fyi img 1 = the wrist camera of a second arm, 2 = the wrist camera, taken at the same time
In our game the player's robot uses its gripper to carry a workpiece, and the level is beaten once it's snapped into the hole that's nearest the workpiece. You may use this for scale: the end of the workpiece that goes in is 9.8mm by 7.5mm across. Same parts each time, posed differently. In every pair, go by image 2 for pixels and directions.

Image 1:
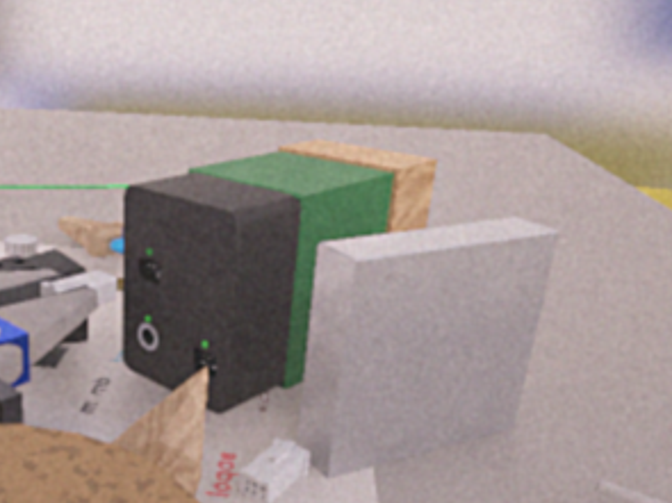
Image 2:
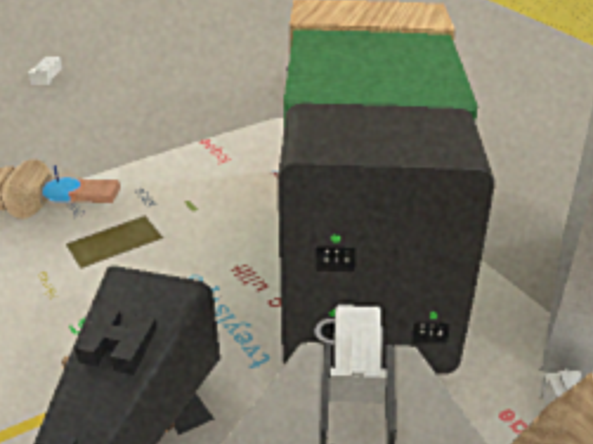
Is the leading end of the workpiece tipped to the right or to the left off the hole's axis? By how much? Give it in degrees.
1° right
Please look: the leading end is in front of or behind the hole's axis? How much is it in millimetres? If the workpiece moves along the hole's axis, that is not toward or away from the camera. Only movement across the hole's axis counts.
2 mm in front

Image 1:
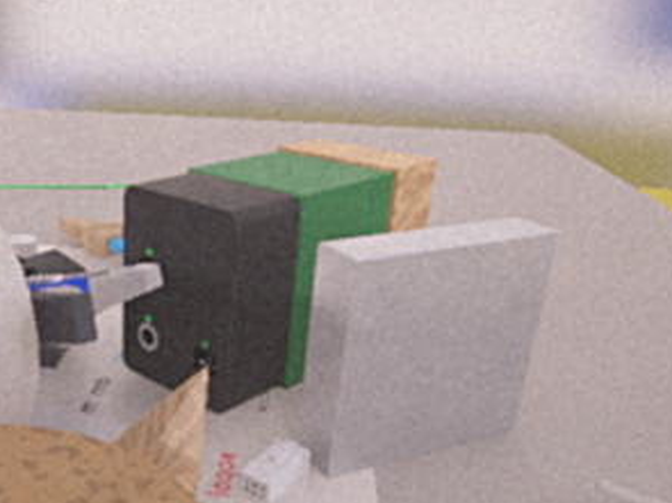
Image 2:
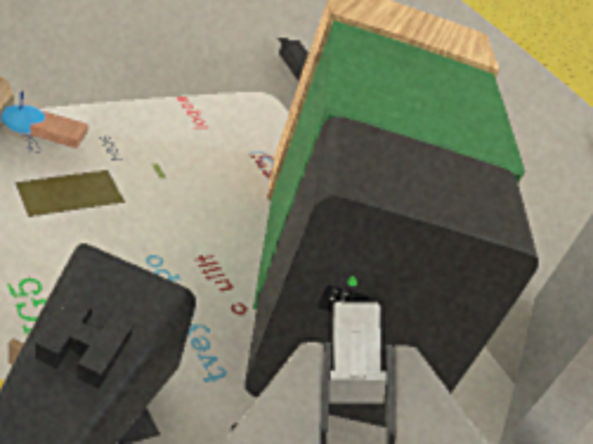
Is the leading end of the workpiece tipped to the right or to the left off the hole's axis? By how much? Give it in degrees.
2° left
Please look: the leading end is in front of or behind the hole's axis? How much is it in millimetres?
1 mm behind

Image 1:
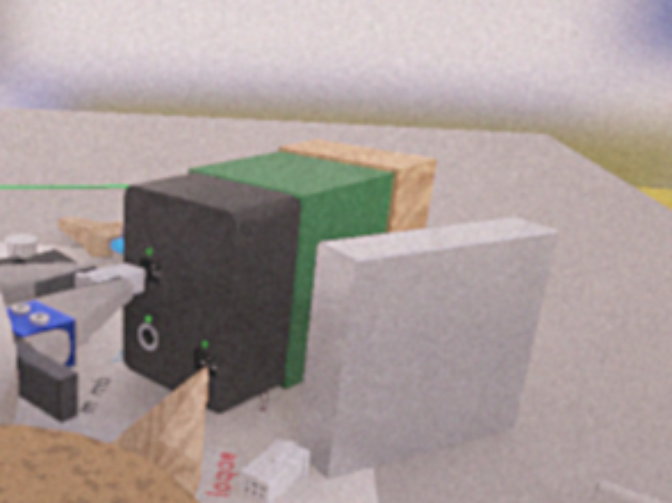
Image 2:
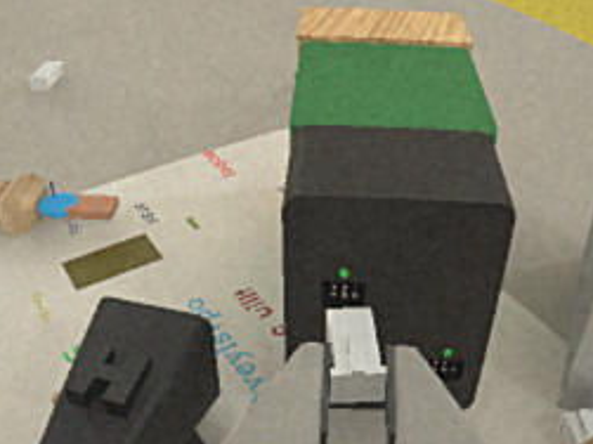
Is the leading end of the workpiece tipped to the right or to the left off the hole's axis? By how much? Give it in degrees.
6° left
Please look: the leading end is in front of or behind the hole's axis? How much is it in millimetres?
0 mm
